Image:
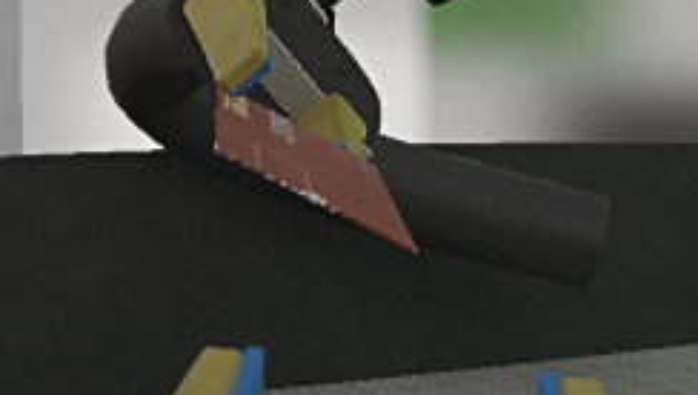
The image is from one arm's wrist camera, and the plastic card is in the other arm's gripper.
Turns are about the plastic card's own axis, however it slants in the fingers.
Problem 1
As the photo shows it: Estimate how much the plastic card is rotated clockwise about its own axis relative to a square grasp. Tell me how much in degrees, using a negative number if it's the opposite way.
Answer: -22

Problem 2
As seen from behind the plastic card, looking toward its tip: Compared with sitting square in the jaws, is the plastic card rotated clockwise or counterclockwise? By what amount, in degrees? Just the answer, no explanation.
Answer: 22° clockwise

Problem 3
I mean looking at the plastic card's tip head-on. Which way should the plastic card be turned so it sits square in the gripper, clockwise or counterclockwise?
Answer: clockwise
